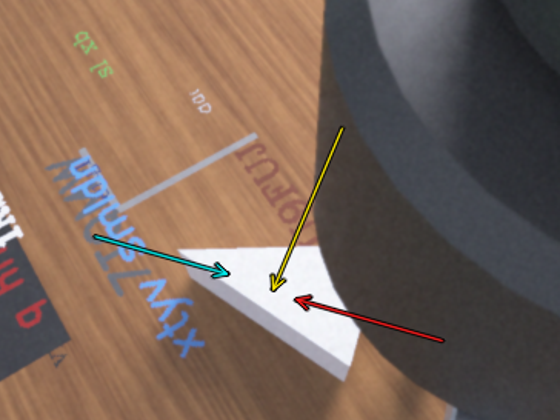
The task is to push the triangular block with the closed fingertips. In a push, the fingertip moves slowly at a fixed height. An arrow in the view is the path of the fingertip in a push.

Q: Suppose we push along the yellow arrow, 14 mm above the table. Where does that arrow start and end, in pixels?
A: From (342, 128) to (273, 289)

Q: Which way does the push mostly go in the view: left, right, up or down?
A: down

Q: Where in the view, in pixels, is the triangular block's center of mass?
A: (302, 297)

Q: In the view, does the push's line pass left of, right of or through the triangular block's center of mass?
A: Left of it

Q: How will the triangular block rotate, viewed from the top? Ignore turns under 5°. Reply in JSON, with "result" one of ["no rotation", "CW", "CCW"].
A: {"result": "CCW"}
